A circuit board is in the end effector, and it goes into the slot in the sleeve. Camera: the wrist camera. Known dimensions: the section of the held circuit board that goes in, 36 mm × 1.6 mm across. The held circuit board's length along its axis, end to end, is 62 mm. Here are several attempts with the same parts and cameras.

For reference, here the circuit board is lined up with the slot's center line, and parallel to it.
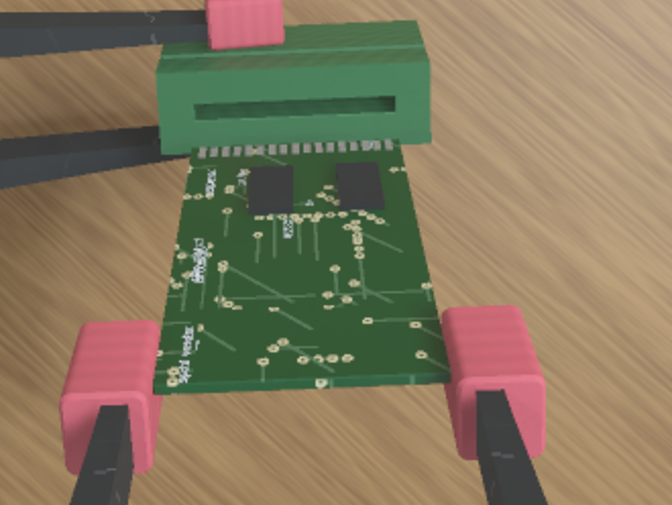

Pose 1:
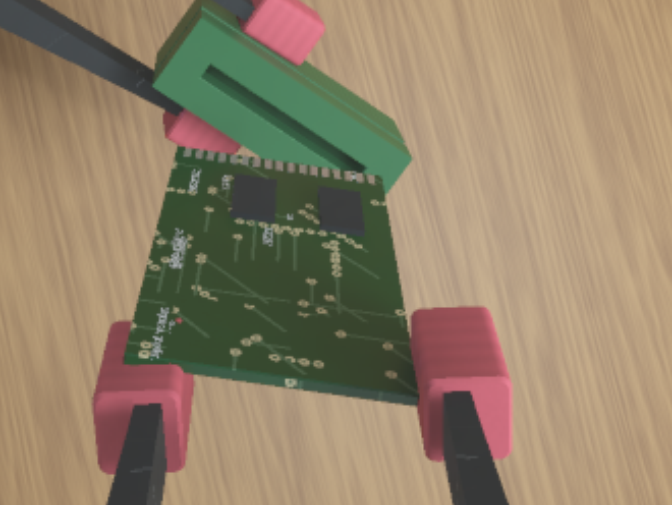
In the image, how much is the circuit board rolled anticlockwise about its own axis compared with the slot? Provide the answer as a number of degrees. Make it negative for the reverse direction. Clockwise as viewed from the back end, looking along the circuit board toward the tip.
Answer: 27

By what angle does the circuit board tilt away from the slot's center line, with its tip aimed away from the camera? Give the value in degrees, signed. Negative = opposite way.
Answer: -1

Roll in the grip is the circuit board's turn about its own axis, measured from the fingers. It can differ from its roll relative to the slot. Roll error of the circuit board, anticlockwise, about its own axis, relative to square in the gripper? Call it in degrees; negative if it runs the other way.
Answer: -11
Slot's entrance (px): (284, 123)
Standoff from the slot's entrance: 23.6 mm

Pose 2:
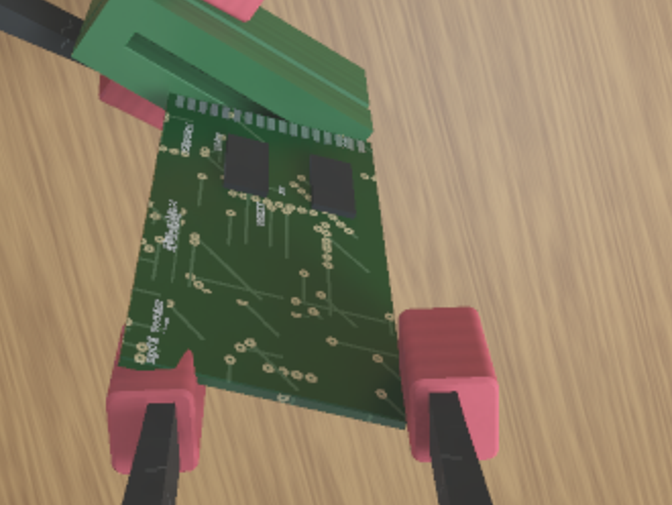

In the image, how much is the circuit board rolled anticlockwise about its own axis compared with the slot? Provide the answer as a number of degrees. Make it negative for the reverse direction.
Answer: 18

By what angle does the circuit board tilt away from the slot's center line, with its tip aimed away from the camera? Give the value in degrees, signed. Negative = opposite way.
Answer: 0

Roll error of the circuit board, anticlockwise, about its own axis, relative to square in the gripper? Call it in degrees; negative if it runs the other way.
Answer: -18
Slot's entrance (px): (224, 94)
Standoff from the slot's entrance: 0.6 mm

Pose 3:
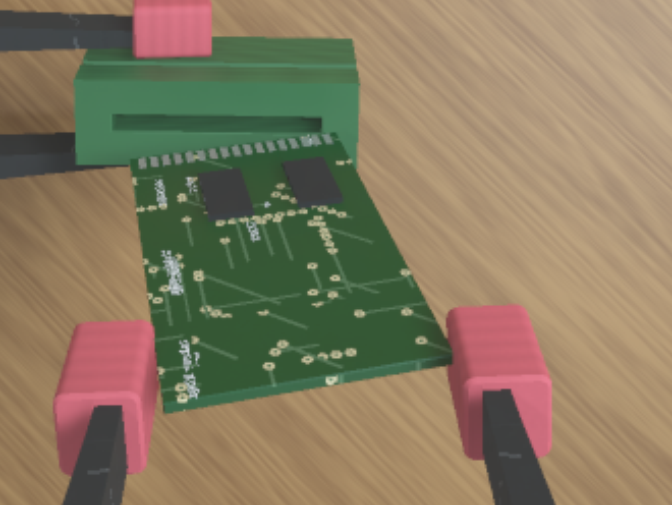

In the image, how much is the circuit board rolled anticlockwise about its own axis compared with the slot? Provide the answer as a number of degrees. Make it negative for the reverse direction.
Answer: 4

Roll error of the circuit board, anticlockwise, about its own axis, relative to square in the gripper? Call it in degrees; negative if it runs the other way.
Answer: 0
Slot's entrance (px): (216, 124)
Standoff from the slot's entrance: 8.3 mm

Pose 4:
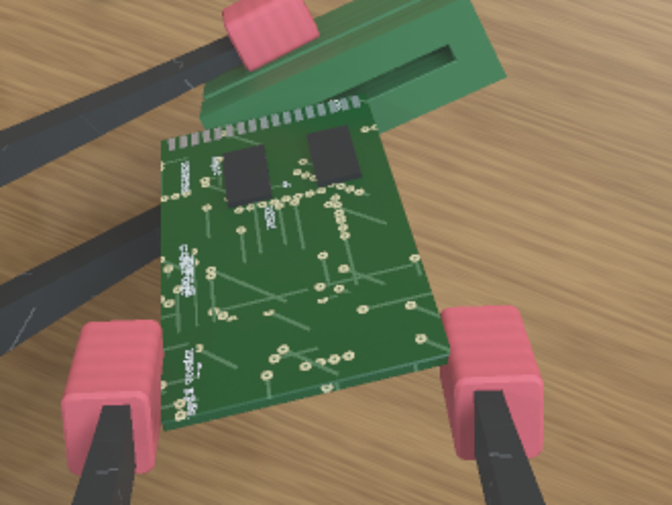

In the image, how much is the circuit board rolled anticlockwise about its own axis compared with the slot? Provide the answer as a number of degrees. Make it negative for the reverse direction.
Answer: -14

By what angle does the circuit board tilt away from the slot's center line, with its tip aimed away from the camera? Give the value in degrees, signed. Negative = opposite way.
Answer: -6

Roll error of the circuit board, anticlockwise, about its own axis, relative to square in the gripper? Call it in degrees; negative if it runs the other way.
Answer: 9
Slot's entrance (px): (352, 98)
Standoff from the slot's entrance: 1.6 mm

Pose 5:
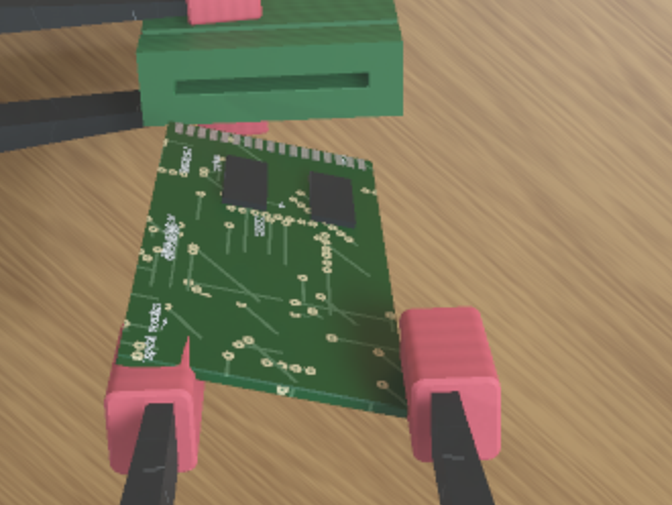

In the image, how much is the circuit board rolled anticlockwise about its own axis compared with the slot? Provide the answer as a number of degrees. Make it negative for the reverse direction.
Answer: -15

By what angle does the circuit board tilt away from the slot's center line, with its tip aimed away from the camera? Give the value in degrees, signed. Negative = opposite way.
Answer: 7

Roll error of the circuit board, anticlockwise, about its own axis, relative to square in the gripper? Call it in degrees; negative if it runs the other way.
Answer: -15
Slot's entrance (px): (271, 84)
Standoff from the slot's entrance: 23.2 mm

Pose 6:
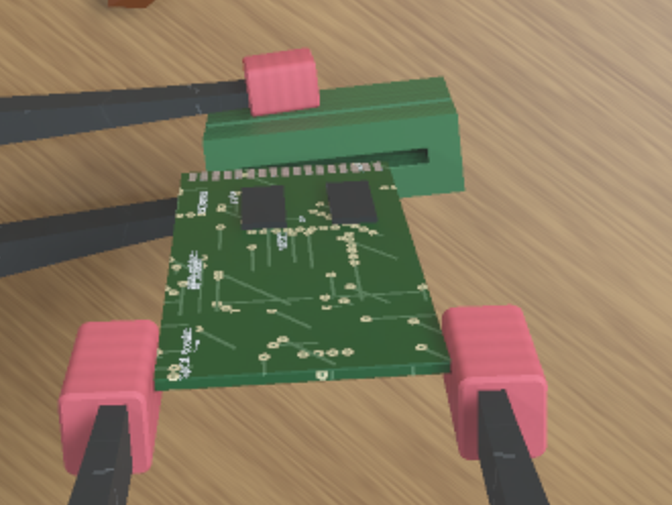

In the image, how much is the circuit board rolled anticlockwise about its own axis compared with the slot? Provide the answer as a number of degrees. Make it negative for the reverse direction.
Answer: -4

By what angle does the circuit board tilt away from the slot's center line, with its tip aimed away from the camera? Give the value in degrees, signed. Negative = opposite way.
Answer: 1

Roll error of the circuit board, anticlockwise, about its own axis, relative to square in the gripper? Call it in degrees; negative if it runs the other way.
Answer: 0
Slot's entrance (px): (334, 166)
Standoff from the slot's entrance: 26.9 mm

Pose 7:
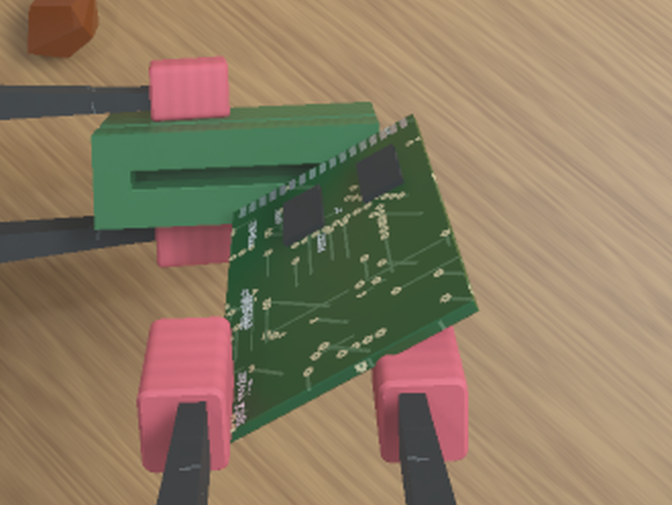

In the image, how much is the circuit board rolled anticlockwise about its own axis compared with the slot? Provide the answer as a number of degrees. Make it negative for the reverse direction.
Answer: 28

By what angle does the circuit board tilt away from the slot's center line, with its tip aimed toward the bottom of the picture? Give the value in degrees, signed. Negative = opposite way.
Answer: -10

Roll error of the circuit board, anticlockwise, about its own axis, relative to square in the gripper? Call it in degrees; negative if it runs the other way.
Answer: 28
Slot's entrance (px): (237, 176)

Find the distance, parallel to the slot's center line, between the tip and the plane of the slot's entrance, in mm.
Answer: Unclear from nearly end-on: probably 0 to 16 mm. A side view would settle it.
